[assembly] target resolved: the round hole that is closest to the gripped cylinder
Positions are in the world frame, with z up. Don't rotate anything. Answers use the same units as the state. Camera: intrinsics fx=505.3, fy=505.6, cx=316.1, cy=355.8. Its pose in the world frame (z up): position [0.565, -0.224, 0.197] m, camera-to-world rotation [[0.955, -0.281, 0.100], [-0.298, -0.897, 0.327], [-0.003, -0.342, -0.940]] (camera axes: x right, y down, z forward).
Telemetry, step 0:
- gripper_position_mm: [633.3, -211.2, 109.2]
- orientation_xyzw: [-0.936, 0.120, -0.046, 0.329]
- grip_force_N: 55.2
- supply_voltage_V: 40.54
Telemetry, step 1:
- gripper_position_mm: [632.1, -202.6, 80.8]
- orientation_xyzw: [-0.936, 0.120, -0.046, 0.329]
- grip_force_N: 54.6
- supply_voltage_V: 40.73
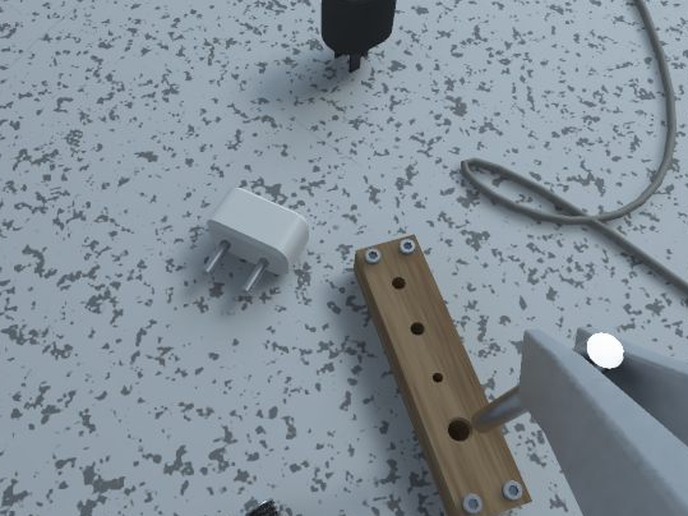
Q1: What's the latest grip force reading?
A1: 54.6 N
